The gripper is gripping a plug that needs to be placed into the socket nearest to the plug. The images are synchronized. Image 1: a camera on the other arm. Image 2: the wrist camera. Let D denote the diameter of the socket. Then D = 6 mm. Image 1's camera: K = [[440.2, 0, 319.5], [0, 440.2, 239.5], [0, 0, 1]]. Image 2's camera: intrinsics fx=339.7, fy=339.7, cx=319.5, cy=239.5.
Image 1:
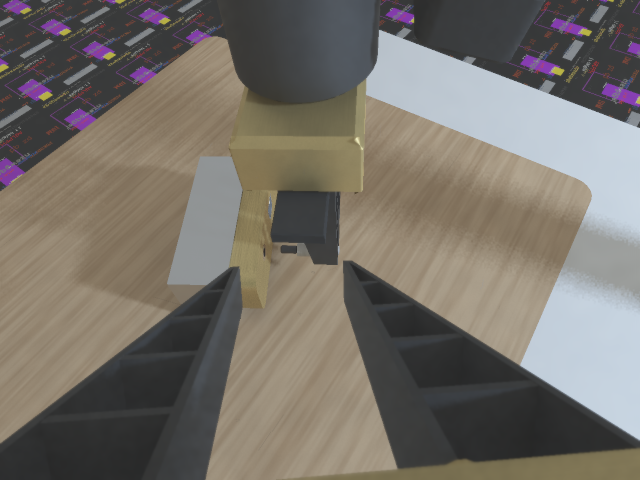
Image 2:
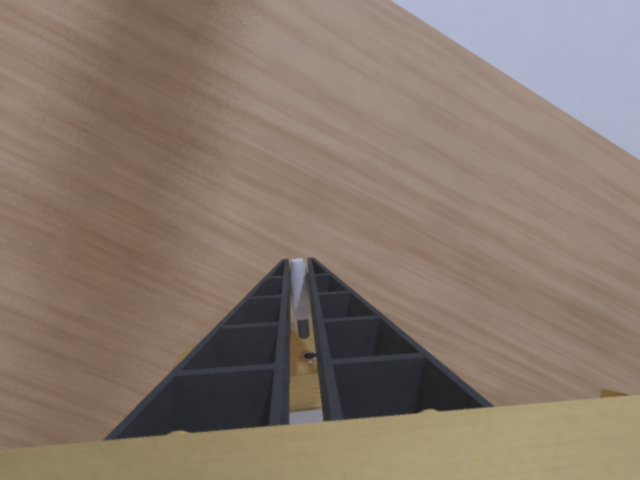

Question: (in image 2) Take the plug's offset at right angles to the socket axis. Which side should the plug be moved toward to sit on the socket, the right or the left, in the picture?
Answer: right
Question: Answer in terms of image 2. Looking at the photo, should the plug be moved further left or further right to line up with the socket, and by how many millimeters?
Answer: Further right, 1.9 mm
